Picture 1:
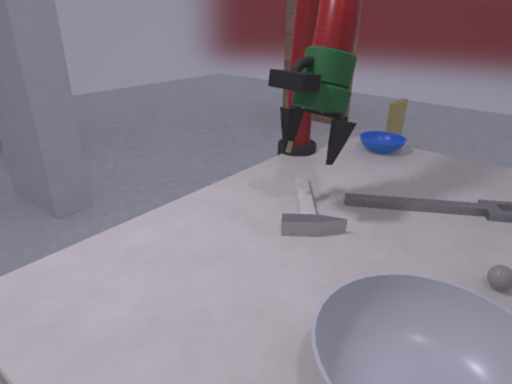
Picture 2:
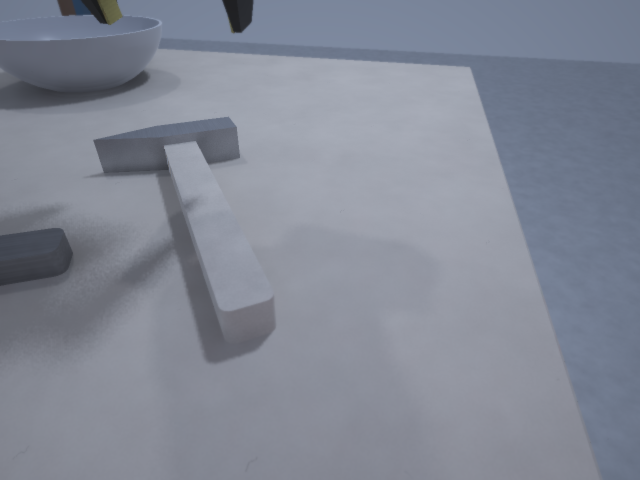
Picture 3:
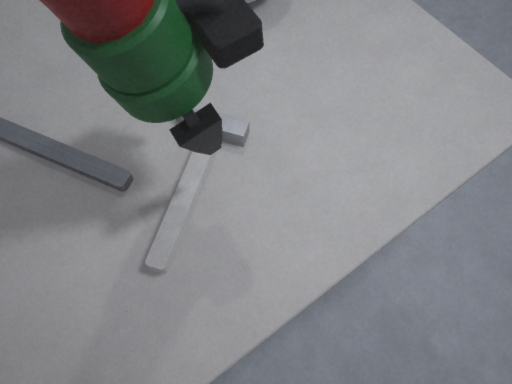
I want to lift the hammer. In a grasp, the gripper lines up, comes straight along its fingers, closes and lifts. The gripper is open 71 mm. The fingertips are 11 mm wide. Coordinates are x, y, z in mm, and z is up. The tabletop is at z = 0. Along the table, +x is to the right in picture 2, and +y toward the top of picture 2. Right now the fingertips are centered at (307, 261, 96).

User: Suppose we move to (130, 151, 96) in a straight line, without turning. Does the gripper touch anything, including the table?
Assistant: No
